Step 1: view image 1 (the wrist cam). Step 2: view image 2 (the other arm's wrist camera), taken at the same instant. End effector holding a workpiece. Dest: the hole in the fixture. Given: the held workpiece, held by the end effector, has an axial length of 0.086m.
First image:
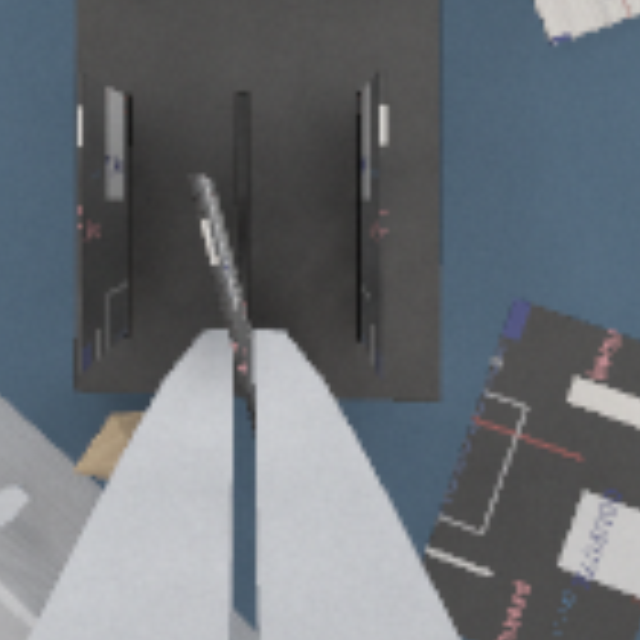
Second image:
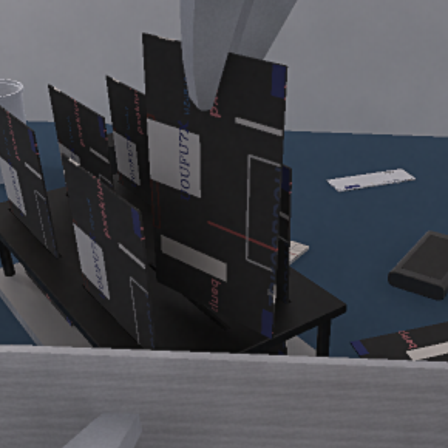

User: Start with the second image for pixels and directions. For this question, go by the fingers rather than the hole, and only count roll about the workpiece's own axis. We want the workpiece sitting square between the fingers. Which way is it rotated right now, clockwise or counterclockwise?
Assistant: Right now it's rotated counterclockwise, by 14°.
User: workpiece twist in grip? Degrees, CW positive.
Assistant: -14°
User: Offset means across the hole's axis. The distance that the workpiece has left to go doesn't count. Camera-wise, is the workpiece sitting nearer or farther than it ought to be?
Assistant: nearer
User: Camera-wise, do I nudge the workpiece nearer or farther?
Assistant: farther
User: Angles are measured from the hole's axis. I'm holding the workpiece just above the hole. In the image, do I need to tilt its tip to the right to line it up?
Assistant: Yes
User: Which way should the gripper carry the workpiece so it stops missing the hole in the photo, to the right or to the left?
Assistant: It should carry it to the left.
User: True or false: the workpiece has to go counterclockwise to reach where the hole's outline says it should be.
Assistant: False.
